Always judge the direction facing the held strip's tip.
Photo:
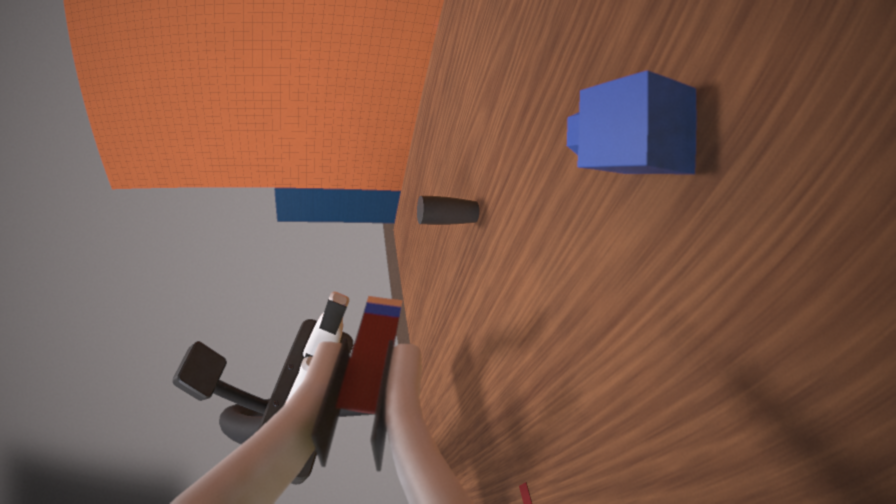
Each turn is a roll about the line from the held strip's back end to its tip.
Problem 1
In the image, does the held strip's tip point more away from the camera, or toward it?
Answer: Away

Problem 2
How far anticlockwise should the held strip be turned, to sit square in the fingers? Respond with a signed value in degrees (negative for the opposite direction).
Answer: -8
